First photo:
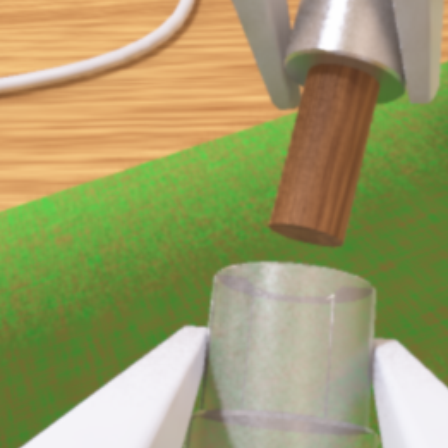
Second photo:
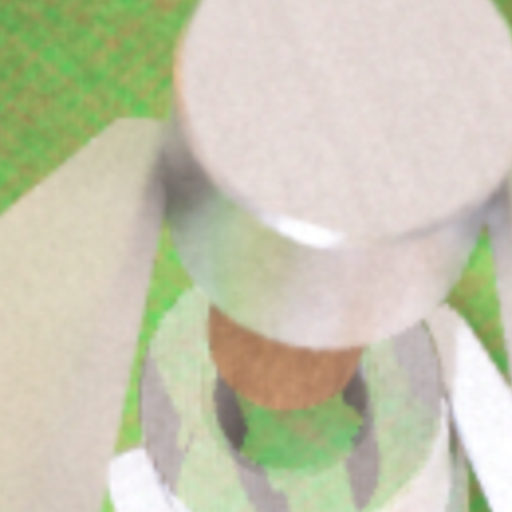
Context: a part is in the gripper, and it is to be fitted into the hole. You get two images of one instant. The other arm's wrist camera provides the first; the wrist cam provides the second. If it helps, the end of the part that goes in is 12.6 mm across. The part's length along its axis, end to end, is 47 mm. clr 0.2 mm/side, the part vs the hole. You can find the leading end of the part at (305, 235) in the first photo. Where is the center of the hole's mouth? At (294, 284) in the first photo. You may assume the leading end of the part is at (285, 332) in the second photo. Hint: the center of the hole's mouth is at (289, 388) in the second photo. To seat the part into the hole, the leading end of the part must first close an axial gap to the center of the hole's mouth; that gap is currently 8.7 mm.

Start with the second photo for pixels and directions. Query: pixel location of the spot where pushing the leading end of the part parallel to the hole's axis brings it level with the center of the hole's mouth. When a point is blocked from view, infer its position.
(295, 370)
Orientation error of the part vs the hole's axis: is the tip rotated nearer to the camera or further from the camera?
further
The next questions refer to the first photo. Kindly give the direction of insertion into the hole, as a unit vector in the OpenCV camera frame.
[-0.10, 0.94, -0.33]
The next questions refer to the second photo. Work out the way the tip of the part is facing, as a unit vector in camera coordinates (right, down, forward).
[-0.05, 0.52, 0.85]
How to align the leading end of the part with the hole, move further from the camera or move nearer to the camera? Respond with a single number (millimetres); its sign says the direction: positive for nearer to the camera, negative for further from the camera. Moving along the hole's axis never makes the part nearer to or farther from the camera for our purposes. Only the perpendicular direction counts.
1.4
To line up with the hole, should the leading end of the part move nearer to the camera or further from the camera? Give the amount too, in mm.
1.4 mm nearer
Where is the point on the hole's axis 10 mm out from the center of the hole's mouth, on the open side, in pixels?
(277, 345)
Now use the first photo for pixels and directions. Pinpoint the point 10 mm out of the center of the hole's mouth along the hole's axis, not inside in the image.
(299, 225)
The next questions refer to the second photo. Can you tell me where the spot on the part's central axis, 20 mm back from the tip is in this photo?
(309, 240)
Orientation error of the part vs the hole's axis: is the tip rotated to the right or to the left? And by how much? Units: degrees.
10 deg left
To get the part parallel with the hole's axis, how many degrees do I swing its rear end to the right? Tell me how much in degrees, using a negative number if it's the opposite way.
-10
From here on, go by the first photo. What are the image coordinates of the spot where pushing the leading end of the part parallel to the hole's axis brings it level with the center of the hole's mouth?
(301, 287)
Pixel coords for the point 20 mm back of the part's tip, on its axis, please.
(333, 122)
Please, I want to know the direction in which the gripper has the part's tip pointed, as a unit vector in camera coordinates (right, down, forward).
[-0.25, 0.94, -0.22]
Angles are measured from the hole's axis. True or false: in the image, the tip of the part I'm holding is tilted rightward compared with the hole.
False
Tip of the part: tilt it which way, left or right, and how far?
9° to the right
